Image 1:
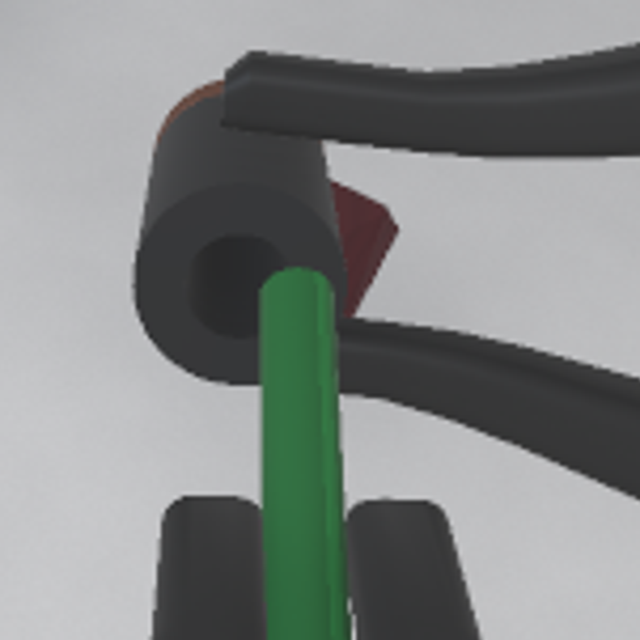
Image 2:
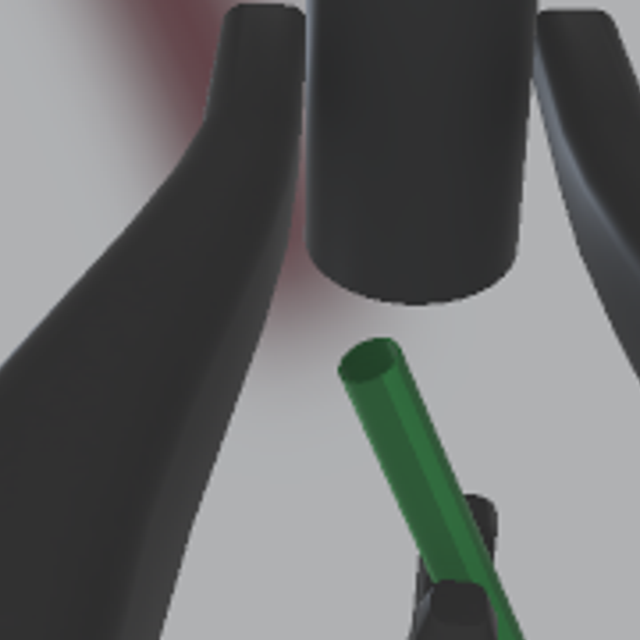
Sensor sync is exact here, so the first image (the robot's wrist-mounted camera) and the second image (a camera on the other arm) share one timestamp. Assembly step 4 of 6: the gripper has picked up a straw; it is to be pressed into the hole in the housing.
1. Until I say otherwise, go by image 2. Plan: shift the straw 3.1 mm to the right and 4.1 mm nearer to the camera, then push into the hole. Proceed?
No. That move goes the wrong way. Swing the straw's tail end 21 degrees to the left, pivoting on its leading end. Shift the straw 3.1 mm to the right and 4.1 mm further from the camera. Then slide it straight in.
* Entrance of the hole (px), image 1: [240, 287]
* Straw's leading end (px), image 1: [297, 296]
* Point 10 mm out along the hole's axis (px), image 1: [240, 332]
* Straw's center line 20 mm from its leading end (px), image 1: [302, 492]
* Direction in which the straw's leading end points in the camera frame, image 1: [0.00, -0.72, 0.69]
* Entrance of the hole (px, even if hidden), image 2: [411, 237]
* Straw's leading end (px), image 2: [369, 360]
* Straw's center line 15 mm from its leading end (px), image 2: [426, 490]
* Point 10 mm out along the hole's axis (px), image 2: [407, 332]
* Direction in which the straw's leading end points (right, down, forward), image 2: [-0.33, -0.86, -0.38]
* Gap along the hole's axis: 9.7 mm
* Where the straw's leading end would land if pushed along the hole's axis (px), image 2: [372, 266]
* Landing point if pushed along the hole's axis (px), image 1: [293, 254]

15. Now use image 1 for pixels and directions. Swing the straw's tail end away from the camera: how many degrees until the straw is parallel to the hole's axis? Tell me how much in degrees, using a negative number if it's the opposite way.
-21

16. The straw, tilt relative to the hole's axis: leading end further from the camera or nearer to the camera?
Nearer
